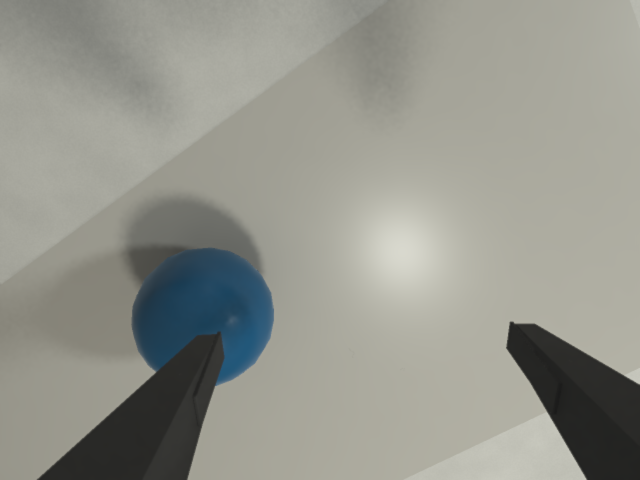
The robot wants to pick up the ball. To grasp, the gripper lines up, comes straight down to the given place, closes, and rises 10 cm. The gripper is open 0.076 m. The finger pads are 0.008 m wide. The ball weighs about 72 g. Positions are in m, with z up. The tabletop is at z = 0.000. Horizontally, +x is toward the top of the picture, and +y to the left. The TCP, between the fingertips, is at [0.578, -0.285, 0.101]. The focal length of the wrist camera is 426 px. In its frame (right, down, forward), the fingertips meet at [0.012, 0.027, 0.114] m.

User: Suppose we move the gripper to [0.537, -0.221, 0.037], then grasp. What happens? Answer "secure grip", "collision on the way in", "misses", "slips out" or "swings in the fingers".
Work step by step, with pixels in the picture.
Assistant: Open fingertips: [116, 337] and [287, 331]
Their height above the table: 0.037 m
Way in: clear.
The fingers overlap it by 0.024 m from their tips.
Width at the pads: 0.058 m
Once gripped, the pads press on it about 10° from head-on.
Weight: about 72 g
Center of mass: [205, 315], 0.006 m horizontally from the middle of where it's gripped
The pads can hold that.
Answer: secure grip

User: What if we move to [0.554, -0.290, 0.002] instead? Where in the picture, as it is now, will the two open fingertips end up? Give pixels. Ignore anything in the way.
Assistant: [278, 269] and [429, 264]

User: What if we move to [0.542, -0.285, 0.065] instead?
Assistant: [250, 367] and [451, 360]

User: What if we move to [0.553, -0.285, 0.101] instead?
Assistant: [230, 417] and [493, 409]
